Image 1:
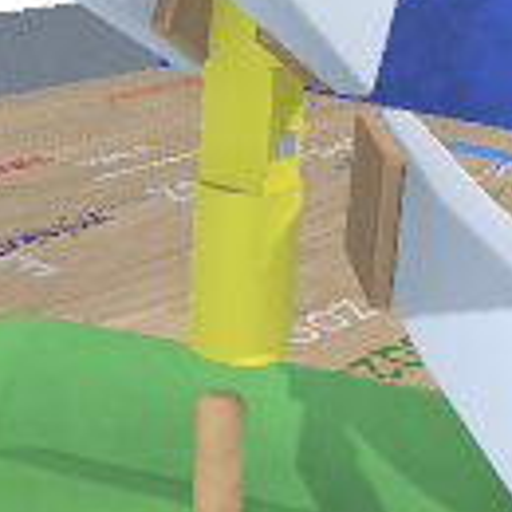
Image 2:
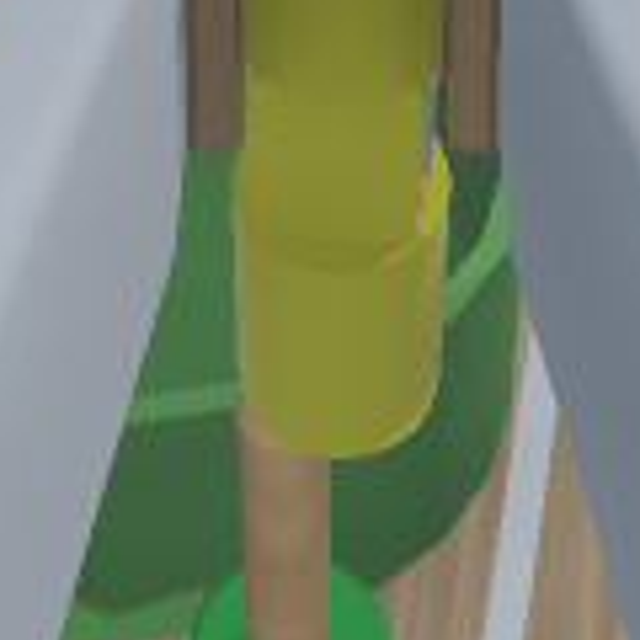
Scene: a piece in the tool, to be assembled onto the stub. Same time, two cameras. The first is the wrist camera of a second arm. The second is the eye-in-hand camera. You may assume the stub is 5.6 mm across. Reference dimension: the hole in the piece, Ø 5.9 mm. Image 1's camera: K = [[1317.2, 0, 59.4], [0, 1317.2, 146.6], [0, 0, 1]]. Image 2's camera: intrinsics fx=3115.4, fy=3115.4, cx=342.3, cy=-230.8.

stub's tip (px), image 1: [221, 393]
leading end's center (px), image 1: [238, 346]
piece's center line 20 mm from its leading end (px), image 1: [249, 169]
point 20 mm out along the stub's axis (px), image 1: [227, 225]
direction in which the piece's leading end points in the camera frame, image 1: [-0.02, 0.97, 0.23]
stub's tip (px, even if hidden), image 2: [282, 397]
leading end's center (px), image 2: [339, 371]
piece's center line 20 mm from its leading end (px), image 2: [340, 167]
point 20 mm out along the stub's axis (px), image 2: [277, 212]
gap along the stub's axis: 7.3 mm
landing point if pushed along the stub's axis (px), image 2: [339, 434]
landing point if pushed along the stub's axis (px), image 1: [236, 408]

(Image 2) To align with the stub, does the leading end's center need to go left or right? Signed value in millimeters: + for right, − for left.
-3.3

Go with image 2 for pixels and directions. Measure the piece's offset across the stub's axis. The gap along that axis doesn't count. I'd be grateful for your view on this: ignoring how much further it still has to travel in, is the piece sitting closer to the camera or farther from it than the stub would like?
closer

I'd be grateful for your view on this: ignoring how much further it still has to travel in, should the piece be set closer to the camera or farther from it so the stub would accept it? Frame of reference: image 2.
farther

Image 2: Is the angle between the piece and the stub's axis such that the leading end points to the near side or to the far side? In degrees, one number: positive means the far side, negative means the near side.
-1
